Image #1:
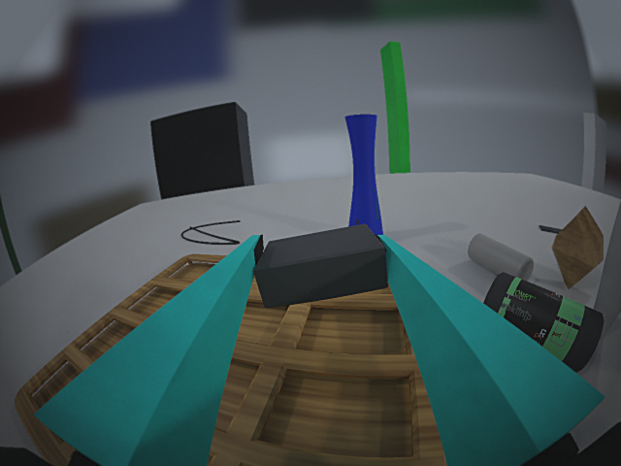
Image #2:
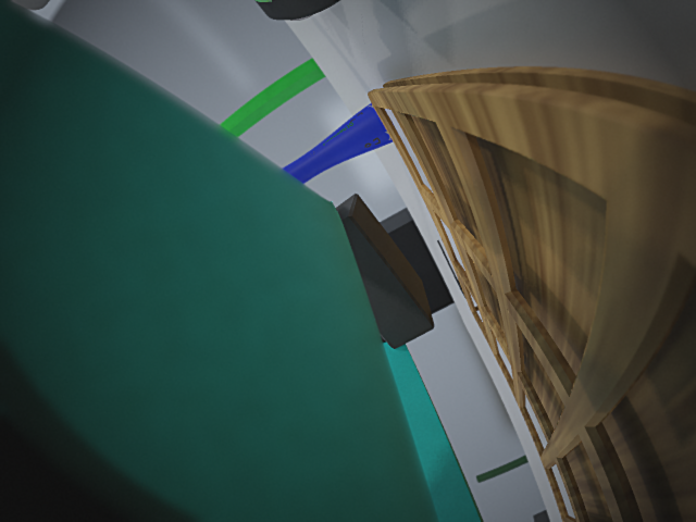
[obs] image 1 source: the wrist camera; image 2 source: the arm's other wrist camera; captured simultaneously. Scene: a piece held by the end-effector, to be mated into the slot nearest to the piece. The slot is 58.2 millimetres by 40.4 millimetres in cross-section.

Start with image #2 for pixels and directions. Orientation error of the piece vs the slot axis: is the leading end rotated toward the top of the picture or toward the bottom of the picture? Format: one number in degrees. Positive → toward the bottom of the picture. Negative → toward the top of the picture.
-5
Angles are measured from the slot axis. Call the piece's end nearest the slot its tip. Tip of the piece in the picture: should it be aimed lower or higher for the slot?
lower
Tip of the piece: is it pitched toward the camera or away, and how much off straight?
Toward, 5°
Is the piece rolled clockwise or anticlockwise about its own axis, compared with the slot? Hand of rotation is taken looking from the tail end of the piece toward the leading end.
anticlockwise
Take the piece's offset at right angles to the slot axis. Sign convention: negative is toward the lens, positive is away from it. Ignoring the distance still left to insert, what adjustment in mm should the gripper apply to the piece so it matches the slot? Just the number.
-5.8
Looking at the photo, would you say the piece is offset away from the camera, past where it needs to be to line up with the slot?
Yes
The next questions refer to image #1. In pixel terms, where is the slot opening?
x=353, y=325
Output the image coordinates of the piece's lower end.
x=324, y=280
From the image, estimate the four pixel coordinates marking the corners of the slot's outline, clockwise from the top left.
x=310, y=302, x=401, y=304, x=408, y=352, x=293, y=346
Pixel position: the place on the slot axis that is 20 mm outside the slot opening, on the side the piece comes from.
x=353, y=296
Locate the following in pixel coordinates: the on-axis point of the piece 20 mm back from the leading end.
x=317, y=243
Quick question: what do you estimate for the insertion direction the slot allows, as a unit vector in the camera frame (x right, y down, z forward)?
[0.08, 0.94, 0.34]
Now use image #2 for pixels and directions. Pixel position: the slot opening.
x=446, y=188
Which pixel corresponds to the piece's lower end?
x=395, y=255
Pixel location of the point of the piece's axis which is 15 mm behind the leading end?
x=365, y=274
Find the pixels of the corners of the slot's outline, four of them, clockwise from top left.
x=399, y=115, x=435, y=127, x=489, y=270, x=450, y=222
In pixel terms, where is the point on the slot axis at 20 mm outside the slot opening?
x=401, y=212
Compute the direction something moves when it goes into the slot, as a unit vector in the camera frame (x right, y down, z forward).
[0.85, -0.46, -0.24]
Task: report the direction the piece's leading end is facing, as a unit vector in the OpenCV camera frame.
[0.79, -0.52, -0.32]
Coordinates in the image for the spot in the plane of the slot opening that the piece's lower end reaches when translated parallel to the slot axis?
x=460, y=220
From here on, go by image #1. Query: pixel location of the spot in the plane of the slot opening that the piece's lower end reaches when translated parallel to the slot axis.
x=327, y=326
